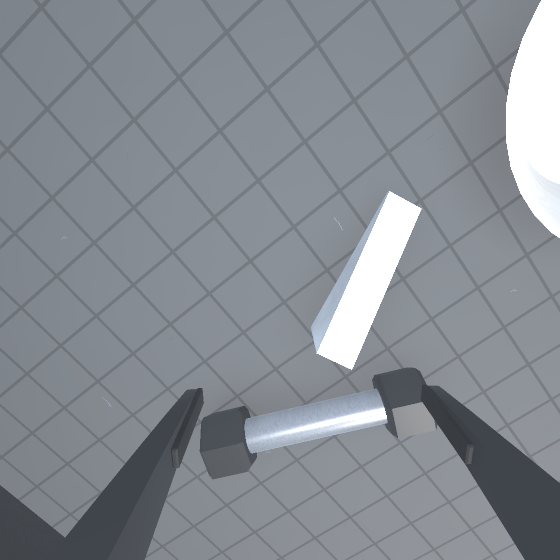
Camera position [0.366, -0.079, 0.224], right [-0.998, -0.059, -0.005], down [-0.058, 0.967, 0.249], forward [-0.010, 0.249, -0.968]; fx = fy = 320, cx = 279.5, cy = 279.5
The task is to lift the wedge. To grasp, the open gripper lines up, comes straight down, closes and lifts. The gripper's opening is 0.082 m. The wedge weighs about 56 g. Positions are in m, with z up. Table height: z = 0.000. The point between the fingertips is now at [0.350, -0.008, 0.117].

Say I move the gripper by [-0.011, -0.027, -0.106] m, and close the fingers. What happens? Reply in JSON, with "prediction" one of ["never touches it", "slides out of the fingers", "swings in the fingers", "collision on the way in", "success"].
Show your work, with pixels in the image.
Open fingertips: [256, 267] and [377, 265]
Their height above the table: 0.012 m
Way in: a finger hits the wedge at [381, 272].
Answer: {"prediction": "collision on the way in"}

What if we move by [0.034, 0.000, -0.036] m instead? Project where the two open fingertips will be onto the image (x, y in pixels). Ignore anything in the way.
[151, 347] and [319, 344]

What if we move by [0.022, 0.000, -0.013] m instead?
[159, 373] and [355, 370]

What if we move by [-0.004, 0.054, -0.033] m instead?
[227, 447] and [384, 445]

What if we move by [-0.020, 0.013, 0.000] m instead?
[253, 428] and [465, 425]
